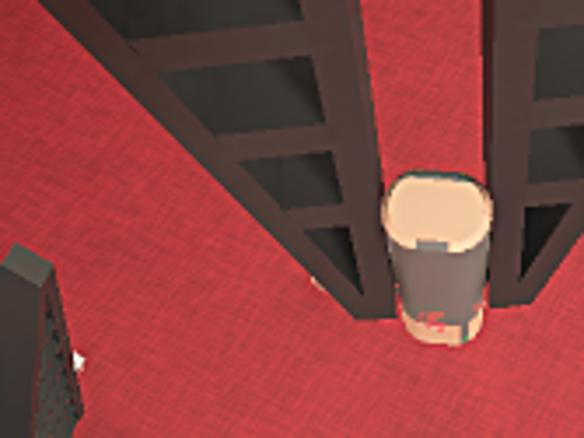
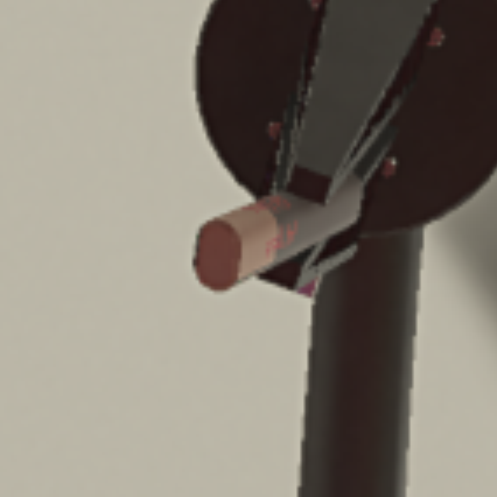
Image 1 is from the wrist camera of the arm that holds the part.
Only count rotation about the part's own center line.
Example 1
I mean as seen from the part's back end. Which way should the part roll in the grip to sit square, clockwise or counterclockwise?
Counterclockwise
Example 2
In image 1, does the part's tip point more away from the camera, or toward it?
Away
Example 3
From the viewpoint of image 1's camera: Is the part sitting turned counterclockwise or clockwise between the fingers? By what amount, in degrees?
Clockwise, 11°
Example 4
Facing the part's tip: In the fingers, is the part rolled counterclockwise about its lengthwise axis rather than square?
Yes
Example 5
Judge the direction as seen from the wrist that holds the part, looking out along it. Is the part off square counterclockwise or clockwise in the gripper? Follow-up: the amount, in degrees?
Clockwise, 11°
